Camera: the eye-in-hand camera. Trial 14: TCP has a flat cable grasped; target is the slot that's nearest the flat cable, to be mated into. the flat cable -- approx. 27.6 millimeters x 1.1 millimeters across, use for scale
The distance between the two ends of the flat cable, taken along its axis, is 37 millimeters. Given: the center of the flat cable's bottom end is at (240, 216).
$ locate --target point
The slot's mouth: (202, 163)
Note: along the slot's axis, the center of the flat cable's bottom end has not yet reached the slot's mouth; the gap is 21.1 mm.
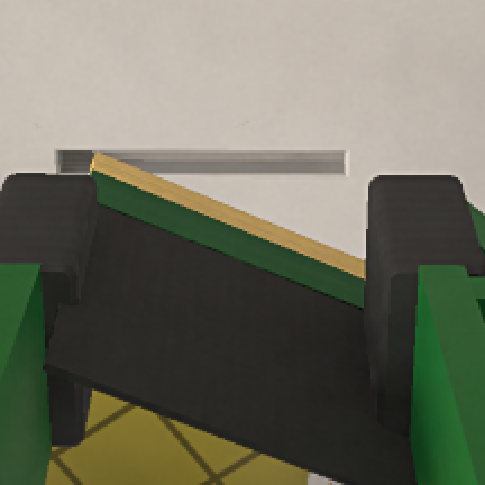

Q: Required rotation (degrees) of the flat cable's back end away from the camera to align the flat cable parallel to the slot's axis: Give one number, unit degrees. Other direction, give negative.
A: 0

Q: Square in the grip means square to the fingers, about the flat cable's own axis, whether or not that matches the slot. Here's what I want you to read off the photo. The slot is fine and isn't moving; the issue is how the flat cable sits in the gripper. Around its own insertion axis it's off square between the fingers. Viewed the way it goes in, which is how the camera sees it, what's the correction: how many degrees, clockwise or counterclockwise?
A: 24 degrees counterclockwise

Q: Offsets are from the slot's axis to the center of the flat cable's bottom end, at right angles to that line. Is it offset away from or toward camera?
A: Toward

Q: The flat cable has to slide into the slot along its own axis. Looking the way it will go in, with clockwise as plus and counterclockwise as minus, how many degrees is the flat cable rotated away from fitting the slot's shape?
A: +24°

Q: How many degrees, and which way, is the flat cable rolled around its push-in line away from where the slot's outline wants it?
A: 24° clockwise.

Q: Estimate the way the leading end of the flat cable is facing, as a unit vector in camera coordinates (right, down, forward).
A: [0.01, -0.44, 0.90]

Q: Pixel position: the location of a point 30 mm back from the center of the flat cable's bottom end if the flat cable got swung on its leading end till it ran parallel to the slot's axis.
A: (237, 386)

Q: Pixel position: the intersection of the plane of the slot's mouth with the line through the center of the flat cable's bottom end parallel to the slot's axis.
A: (242, 130)

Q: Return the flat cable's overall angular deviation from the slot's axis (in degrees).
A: 0°
